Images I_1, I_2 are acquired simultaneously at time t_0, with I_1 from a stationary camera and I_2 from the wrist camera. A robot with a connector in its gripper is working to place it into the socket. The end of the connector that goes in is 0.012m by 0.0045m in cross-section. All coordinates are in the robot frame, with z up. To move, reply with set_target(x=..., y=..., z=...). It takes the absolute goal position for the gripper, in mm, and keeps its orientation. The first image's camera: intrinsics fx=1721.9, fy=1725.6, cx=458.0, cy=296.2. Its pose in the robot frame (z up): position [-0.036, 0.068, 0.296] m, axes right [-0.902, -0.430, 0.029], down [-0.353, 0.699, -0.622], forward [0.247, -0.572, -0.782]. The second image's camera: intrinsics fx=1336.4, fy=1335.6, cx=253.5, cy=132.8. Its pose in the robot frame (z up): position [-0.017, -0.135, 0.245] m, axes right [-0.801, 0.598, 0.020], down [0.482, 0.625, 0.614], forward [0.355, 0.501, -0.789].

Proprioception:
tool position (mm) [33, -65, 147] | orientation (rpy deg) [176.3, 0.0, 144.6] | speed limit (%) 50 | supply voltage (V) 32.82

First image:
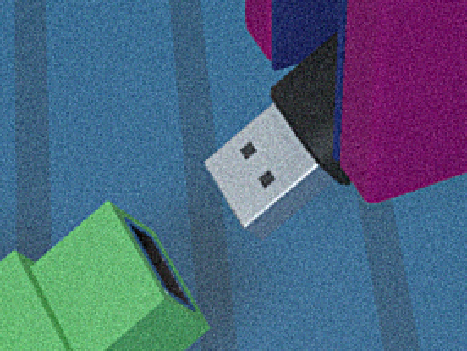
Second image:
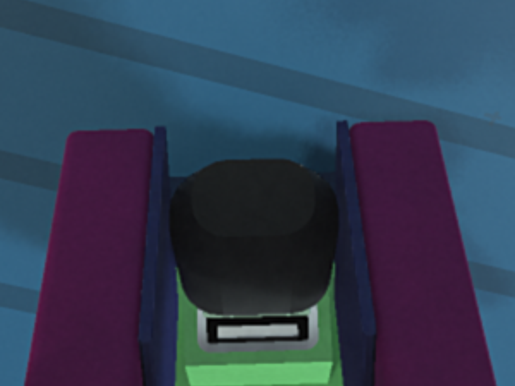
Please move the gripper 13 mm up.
set_target(x=33, y=-65, z=160)
